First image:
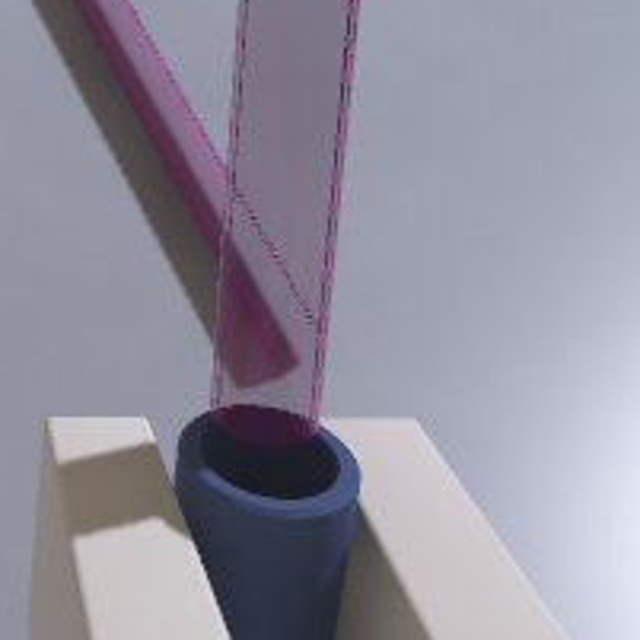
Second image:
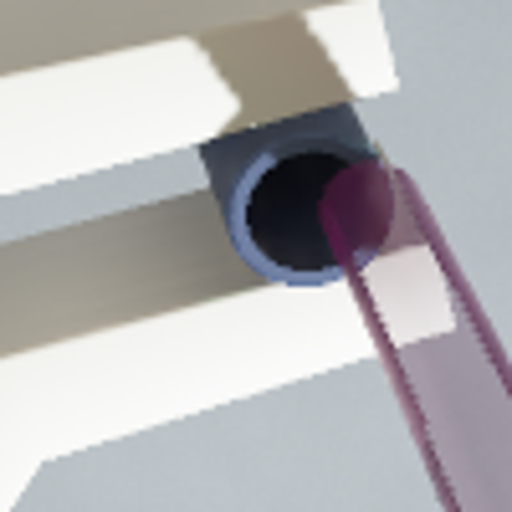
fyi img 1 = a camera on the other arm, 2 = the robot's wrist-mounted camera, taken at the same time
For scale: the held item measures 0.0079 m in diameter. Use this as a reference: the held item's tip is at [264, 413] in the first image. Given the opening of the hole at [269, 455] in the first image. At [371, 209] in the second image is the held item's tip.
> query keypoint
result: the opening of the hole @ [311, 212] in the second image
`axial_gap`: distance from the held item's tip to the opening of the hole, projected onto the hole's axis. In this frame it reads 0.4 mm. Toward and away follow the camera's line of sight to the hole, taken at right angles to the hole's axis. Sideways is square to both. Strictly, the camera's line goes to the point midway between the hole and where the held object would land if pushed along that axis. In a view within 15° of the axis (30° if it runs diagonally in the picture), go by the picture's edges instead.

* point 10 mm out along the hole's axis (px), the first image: [285, 340]
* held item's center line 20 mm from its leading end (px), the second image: [419, 310]
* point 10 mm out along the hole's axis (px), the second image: [334, 266]
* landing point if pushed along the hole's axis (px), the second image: [370, 207]
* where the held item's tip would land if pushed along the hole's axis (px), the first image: [263, 417]
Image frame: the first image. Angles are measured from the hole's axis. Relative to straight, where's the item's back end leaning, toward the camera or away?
It's leaning toward the camera.
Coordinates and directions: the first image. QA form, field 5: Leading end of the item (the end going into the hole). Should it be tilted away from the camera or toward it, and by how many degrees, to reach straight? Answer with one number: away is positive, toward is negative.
-2°
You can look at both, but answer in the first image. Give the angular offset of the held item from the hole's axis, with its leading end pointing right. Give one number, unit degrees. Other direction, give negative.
3
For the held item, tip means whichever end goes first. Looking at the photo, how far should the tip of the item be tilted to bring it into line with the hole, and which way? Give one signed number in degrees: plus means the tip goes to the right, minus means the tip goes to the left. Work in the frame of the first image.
-3°
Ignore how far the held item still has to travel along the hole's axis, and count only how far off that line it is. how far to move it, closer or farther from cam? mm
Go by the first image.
closer, 4.5 mm
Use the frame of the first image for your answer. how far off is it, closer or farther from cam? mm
farther, 4.5 mm
